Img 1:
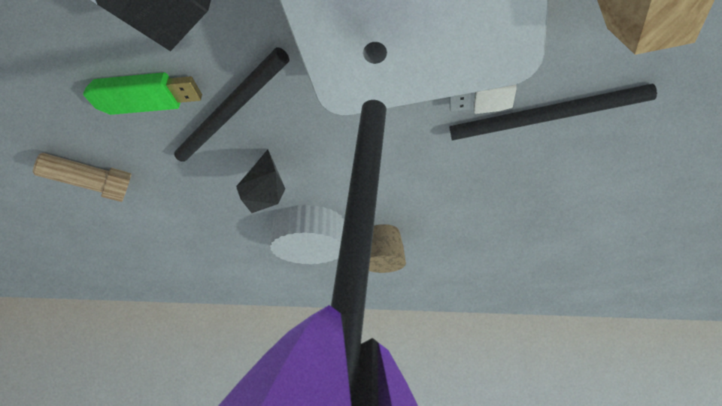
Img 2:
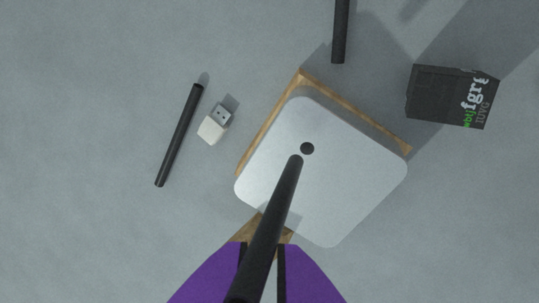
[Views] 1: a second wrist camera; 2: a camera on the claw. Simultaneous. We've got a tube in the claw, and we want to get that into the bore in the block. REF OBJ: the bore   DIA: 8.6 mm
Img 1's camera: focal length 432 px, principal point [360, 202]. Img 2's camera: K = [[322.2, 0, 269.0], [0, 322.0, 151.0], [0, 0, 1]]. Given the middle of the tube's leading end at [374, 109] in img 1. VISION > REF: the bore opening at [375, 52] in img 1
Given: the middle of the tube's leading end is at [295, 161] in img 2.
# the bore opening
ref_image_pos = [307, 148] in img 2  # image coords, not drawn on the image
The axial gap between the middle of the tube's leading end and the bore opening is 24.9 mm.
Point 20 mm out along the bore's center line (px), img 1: [374, 85]
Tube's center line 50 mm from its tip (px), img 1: [356, 242]
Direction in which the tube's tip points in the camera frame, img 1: [0.11, -0.82, 0.56]
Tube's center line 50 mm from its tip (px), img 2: [278, 206]
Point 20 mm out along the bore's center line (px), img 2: [304, 164]
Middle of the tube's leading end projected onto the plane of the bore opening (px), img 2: [300, 141]
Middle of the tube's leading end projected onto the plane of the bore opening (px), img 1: [374, 67]
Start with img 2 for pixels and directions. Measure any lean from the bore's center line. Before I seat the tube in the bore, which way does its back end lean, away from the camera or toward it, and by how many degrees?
Toward the camera, by 8 degrees.
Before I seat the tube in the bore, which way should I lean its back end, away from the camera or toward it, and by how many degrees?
Away from the camera, by 8 degrees.
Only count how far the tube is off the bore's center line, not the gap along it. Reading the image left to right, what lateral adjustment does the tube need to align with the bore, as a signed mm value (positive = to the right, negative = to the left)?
+4.6 mm
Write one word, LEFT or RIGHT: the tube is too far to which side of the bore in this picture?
LEFT
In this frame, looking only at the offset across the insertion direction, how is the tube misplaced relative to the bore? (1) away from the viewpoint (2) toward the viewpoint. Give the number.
2
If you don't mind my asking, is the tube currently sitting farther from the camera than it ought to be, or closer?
closer
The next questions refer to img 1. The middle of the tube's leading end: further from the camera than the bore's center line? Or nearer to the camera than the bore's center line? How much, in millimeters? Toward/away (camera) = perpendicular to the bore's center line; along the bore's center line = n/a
Further, 5.8 mm
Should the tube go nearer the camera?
Yes
